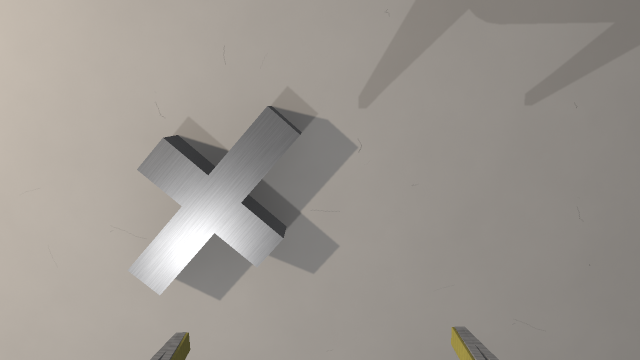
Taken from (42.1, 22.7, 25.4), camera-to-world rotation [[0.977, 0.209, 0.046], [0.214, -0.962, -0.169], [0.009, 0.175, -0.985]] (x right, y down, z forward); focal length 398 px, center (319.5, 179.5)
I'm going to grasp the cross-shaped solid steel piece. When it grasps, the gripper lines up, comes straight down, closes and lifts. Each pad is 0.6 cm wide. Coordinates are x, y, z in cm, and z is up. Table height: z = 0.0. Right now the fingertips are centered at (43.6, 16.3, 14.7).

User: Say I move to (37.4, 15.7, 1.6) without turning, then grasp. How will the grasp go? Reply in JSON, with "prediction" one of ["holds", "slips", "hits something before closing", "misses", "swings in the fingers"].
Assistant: {"prediction": "holds"}
